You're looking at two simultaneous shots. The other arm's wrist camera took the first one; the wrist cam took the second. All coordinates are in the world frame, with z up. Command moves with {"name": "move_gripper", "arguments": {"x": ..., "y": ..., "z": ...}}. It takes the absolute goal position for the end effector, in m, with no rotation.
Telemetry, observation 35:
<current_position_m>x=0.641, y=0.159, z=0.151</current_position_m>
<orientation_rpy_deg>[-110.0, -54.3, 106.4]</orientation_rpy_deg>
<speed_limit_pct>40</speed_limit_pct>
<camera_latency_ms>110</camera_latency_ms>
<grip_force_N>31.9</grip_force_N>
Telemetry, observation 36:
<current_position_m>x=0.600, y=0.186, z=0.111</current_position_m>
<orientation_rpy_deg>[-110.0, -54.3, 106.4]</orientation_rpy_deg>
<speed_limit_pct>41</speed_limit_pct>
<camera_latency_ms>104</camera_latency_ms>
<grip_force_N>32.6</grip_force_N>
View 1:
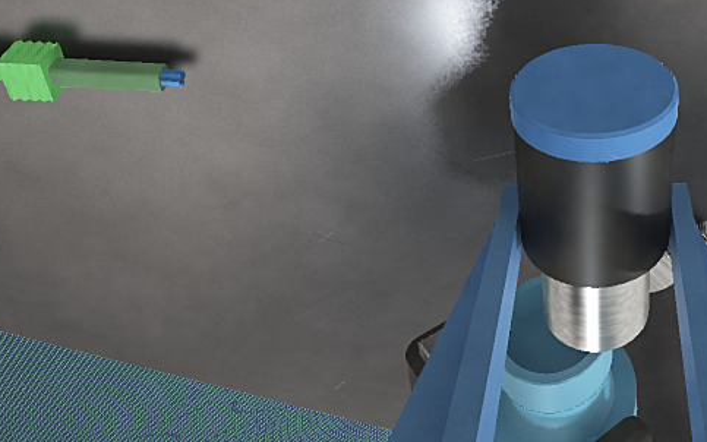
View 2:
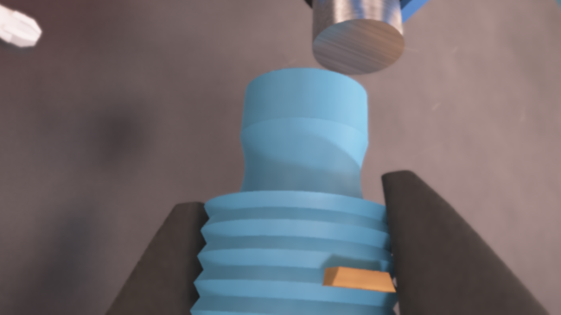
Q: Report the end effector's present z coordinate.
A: 0.111

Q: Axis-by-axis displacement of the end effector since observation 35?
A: x=-0.041, y=0.027, z=-0.040
